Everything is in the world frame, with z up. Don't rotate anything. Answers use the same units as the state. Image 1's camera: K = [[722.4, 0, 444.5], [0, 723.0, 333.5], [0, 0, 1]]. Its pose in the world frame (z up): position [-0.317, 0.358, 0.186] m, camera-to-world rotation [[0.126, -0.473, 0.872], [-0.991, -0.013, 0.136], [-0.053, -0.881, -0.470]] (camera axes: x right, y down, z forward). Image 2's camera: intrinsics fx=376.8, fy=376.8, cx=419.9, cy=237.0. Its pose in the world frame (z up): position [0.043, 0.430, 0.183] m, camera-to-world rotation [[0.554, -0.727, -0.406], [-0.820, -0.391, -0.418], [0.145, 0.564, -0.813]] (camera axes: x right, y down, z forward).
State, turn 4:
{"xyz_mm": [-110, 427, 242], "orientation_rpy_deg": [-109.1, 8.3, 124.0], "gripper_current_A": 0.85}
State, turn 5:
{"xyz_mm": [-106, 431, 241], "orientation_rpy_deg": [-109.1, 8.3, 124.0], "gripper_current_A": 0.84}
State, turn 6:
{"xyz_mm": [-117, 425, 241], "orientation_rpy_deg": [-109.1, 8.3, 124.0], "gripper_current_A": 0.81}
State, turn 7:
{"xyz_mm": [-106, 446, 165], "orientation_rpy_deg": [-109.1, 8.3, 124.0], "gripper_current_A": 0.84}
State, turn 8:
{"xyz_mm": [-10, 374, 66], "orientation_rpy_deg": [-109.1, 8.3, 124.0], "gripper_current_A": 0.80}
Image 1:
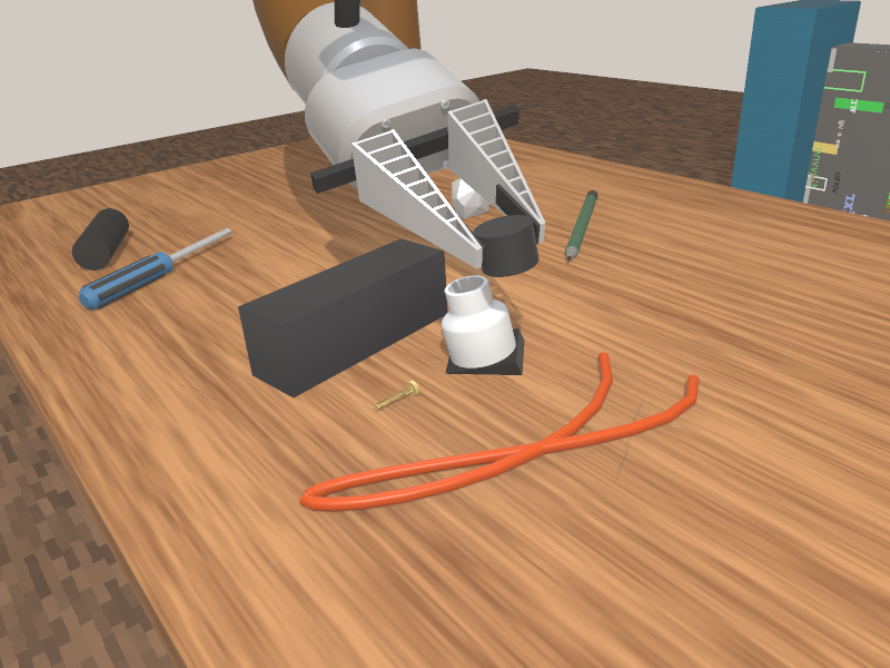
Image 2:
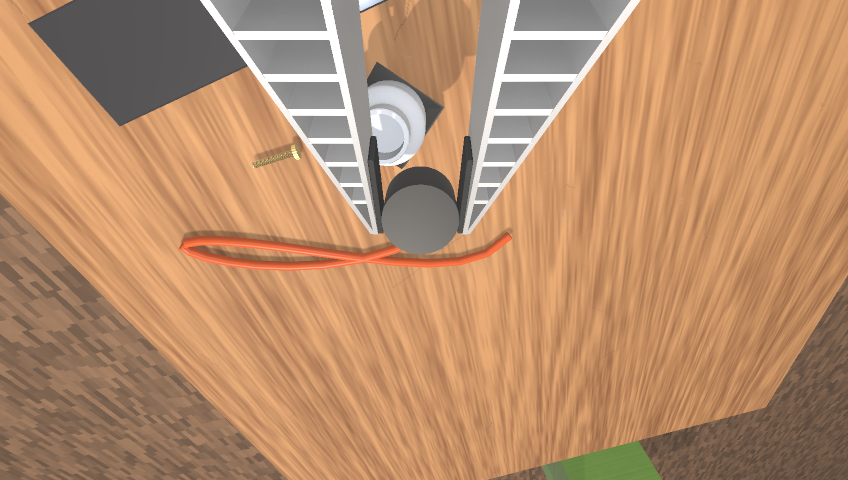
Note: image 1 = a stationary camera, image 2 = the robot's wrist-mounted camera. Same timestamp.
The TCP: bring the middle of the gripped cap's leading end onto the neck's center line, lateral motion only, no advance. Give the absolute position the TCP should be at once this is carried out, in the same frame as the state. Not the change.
[-1, 398, 61]

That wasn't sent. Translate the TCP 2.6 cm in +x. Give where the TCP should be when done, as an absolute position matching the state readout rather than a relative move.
[16, 374, 66]
